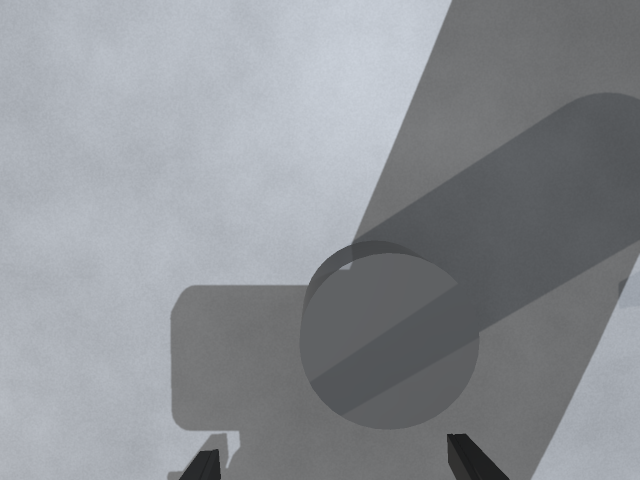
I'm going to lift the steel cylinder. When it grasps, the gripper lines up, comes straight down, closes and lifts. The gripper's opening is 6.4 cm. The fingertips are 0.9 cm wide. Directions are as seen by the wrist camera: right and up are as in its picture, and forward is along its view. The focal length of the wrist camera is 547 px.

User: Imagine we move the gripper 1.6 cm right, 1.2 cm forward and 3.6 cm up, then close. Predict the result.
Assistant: It's held firmly, and lifts cleanly.
